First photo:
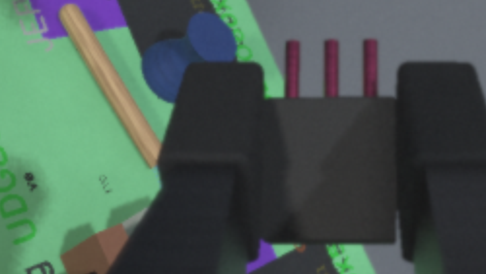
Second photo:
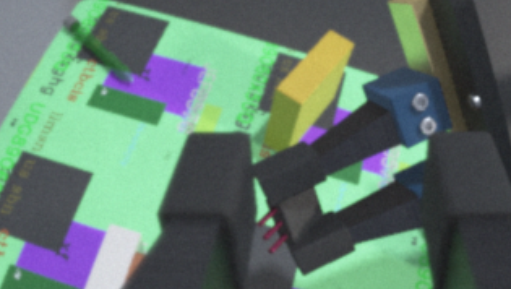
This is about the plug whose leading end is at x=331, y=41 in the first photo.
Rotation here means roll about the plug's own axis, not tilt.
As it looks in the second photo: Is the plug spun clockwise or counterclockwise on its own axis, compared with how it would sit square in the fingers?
clockwise
